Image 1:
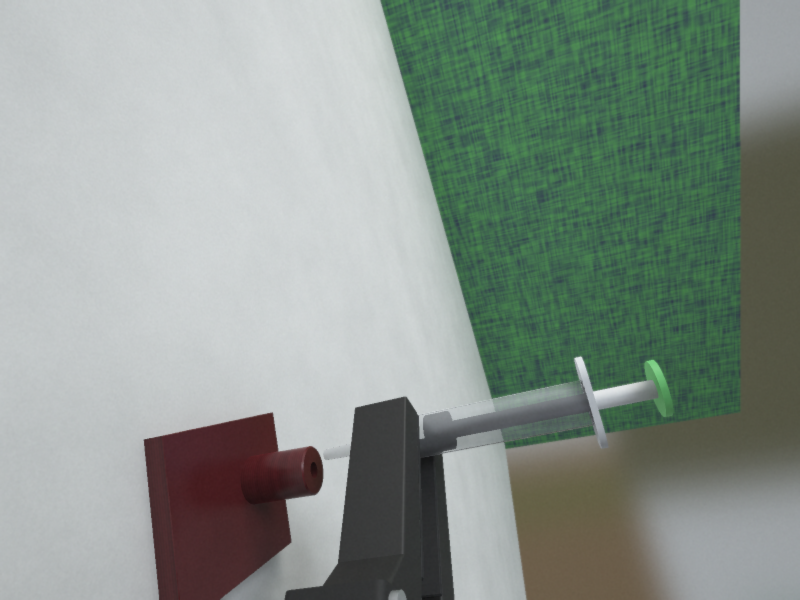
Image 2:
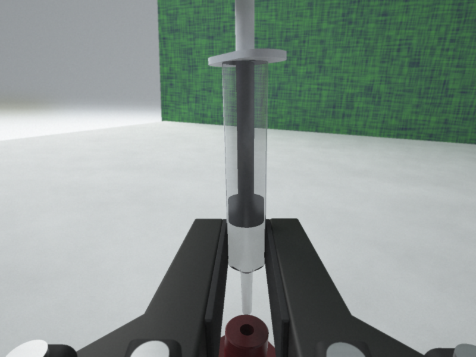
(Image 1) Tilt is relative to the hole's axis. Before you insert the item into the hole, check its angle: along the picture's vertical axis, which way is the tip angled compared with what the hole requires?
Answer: Down

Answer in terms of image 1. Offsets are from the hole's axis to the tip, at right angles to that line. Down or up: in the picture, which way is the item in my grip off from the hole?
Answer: up

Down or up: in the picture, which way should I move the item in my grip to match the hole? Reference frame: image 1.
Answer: down

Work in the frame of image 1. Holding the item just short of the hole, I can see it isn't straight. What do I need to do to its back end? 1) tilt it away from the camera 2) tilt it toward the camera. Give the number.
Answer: 1

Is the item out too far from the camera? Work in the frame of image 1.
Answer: Yes
